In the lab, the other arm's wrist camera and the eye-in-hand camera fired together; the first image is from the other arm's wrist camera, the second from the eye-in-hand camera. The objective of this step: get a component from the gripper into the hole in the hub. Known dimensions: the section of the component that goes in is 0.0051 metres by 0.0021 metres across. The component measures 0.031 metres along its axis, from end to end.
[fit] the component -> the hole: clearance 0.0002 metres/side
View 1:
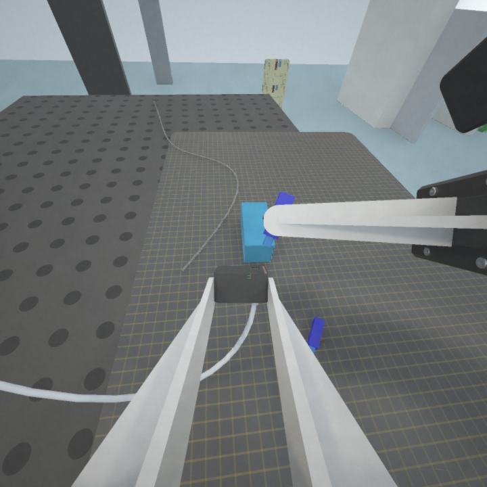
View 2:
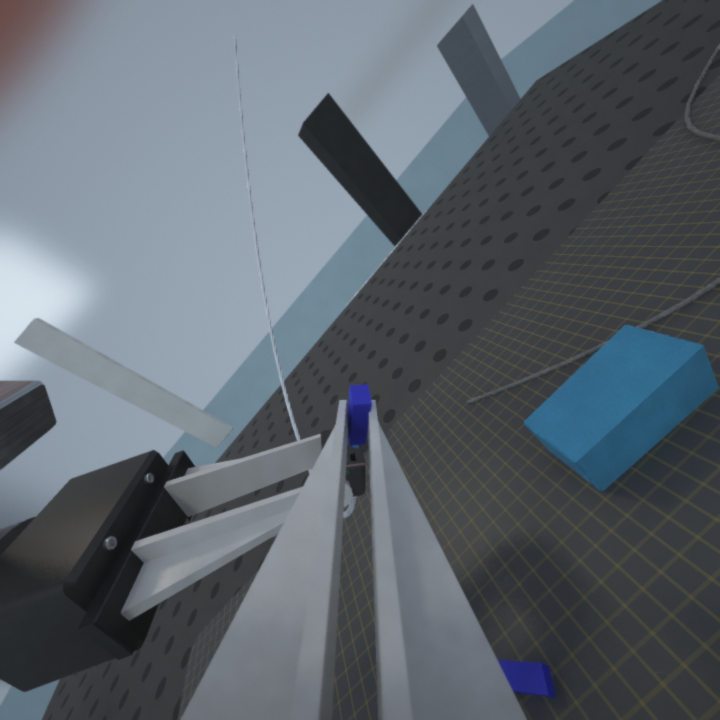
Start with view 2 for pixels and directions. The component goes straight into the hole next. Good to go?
Not yet. Swing the component's tail end 4 deg to the left and 21 deg further from the camera, pivoting on its tip. Move the component 1 mm to the left and 6 mm further from the camera. Then guide it straight in.
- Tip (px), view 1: (266, 245)
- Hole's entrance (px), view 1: (255, 267)
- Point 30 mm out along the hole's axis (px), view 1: (255, 214)
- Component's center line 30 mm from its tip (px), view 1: (286, 195)
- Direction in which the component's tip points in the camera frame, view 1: [-0.37, 0.93, 0.08]
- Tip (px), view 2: (355, 443)
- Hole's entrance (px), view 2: (353, 457)
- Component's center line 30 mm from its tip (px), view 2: (360, 395)
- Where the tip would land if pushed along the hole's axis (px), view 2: (355, 467)
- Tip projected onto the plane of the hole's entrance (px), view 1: (266, 267)
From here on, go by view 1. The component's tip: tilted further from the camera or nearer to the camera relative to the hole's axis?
Nearer
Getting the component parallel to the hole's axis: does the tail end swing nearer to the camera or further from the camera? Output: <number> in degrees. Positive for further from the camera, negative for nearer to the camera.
-3
